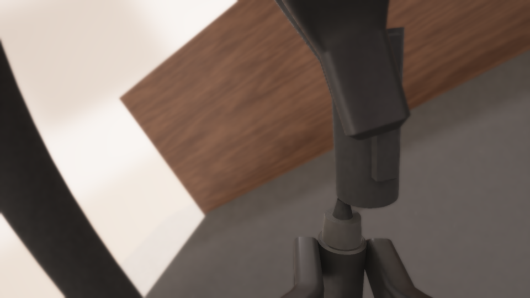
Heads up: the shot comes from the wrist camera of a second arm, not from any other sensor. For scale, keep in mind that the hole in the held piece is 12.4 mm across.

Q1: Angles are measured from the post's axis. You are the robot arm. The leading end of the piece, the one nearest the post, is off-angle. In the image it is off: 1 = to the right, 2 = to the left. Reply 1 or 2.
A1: 1

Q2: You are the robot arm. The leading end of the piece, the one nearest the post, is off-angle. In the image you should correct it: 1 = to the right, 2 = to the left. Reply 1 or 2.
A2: 2

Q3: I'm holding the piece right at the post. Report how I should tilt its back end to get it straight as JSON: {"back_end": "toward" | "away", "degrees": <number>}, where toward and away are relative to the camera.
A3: {"back_end": "away", "degrees": 4}

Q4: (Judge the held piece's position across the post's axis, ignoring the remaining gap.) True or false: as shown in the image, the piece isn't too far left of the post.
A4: True
